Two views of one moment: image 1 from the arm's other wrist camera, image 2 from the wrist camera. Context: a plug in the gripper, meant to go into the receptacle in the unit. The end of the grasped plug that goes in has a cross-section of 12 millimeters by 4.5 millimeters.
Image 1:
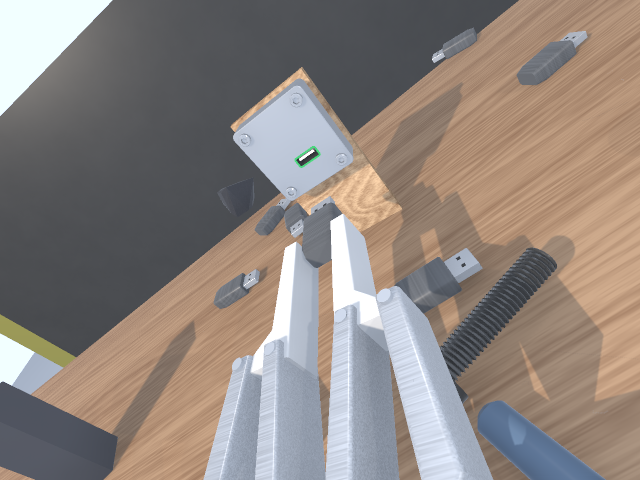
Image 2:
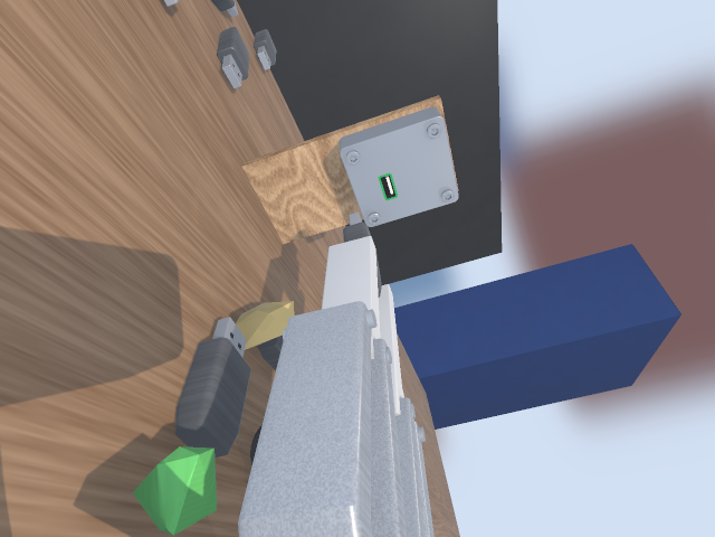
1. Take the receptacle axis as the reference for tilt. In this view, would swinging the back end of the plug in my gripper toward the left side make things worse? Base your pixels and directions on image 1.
No
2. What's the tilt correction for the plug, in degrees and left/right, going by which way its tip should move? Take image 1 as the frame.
2.4° right
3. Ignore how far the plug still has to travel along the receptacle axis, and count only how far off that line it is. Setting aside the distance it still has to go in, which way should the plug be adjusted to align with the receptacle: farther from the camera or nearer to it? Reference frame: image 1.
Nearer
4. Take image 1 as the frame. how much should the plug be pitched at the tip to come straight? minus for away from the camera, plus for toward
+1.8°
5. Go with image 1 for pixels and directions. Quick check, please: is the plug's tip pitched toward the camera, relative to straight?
No
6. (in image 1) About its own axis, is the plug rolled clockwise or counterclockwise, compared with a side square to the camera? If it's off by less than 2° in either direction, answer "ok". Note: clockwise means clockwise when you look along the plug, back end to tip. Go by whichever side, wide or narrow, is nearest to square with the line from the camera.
counterclockwise
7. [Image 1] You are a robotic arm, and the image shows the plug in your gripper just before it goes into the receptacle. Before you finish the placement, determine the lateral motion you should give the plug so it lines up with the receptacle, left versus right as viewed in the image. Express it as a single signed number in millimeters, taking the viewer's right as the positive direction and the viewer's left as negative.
-10.9 mm
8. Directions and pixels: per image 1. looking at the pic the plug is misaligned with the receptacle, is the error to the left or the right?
to the right
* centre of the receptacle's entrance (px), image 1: (307, 157)
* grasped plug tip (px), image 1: (323, 204)
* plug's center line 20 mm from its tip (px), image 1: (323, 226)
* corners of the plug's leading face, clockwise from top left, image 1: (310, 208), (330, 195), (335, 201), (316, 214)
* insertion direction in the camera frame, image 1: [0.04, -0.60, 0.80]
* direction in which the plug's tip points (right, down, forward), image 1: [0.00, -0.58, 0.81]
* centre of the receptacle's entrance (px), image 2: (388, 187)
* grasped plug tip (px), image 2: (357, 223)
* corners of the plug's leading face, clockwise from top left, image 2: (348, 214), (358, 211), (366, 232), (357, 235)
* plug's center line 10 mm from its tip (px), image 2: (359, 237)
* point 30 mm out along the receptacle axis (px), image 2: (396, 219)
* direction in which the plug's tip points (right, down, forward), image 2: [-0.07, -0.66, 0.75]
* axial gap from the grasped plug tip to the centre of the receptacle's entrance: 25.3 mm
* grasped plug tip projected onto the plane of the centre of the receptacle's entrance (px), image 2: (354, 195)
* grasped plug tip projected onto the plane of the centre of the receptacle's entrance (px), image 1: (324, 180)
